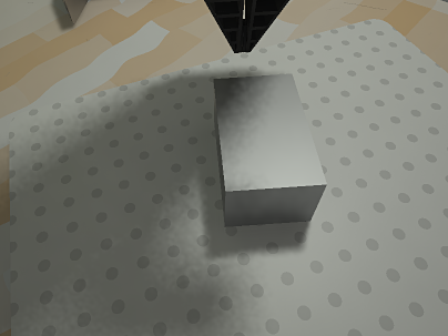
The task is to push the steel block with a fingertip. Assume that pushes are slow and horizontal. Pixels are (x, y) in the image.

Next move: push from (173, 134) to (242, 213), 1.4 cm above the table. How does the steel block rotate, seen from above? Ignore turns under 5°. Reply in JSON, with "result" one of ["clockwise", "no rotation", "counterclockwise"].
{"result": "counterclockwise"}
